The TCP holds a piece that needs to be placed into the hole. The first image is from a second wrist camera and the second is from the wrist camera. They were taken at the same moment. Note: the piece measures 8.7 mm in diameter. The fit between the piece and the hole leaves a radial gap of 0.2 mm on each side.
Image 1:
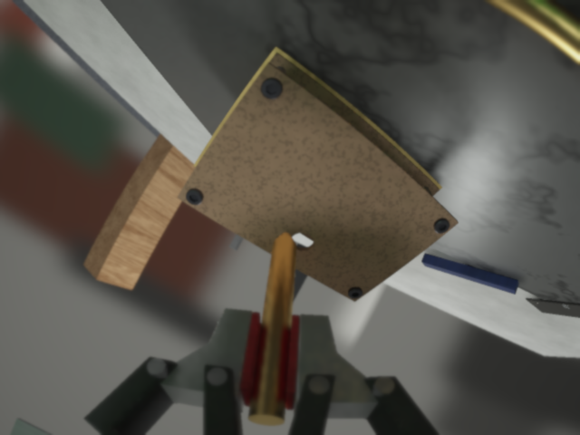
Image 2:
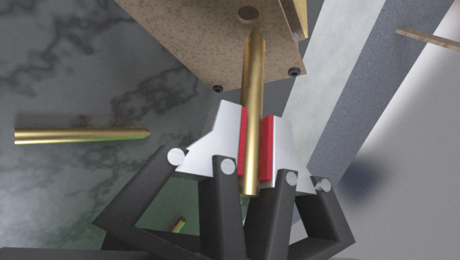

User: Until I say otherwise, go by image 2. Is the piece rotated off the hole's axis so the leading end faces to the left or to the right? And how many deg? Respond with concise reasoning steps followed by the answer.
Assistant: Leading end at (255, 32)
50 mm back along its center line: (249, 141)
If it were straight, that would be at (249, 141)
The difference has a component of 0.0 px to the right
At about 2.82 px/mm, that's 0.0 / 2.82 = 0.0 mm
Its rear end leans asin(0.0 / 50) = 0° that way
Answer: 0°
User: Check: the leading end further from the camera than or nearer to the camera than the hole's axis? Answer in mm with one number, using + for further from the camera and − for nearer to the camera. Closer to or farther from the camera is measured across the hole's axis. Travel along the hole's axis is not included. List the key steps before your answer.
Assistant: Image 2: leading end at (255, 32), hole at (248, 15)
Image 1: leading end at (285, 236), hole at (302, 242)
Let g be the gap along the axis, d the offset away from image 2's camera, and s the offset to the right in image 2
s ≈ 3.6 mm
In image 2 it looks 6.7 mm out along the axis: 0.67 g + 0.74 d - 0.02 s = 6.7
In image 1 it looks -1.7 mm out along the axis: 0.65 g - 0.68 d + 0.34 s = -1.7
Solving: g = 2.6 mm, d = 6.8 mm
Answer: 6.8
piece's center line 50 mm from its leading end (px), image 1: (273, 355)
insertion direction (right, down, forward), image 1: [0.06, -0.59, 0.81]
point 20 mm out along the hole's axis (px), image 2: (245, 54)
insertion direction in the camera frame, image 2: [0.09, -0.93, 0.36]
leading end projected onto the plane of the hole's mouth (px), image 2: (255, 28)
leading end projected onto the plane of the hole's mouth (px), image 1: (286, 232)
